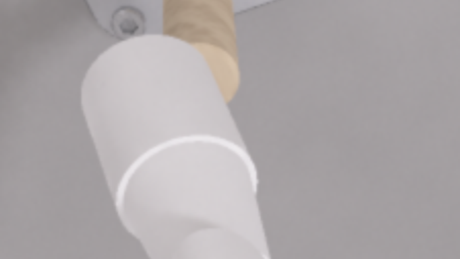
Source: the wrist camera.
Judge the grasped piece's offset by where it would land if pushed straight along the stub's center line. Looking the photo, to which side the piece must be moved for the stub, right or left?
Right
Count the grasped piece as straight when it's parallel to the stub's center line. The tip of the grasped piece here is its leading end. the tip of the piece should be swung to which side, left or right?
right
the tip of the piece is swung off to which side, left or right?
left
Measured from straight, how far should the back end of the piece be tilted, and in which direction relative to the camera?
7°, toward the camera
